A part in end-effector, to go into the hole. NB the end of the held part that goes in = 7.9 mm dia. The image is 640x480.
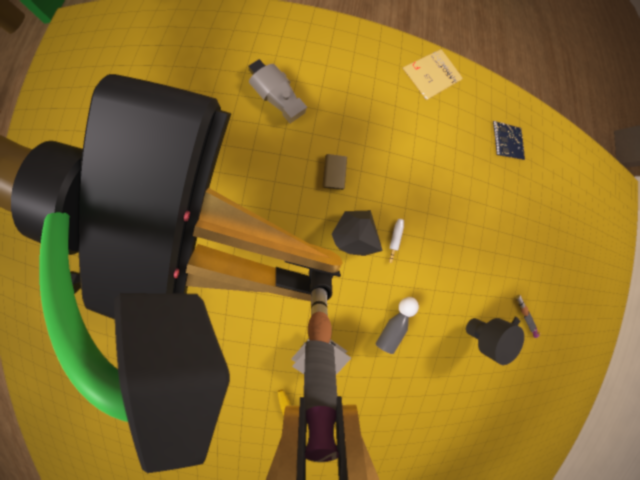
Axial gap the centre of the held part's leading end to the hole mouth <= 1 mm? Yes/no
yes

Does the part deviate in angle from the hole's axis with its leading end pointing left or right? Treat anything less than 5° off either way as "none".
none

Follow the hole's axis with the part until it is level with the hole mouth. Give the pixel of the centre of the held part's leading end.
[319, 293]

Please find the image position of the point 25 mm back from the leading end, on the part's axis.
[319, 325]

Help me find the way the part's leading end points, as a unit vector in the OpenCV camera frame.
[-0.01, -0.41, 0.91]

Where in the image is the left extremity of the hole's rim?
[312, 293]

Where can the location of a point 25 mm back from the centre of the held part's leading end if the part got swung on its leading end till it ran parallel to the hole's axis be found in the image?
[319, 326]

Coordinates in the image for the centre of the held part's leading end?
[319, 294]

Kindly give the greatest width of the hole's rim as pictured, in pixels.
17 px

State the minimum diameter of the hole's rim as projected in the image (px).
14 px

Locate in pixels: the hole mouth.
[321, 293]

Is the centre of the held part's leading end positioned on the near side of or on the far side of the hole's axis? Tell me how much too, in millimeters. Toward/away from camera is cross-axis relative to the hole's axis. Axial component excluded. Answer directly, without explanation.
far side, 0.3 mm
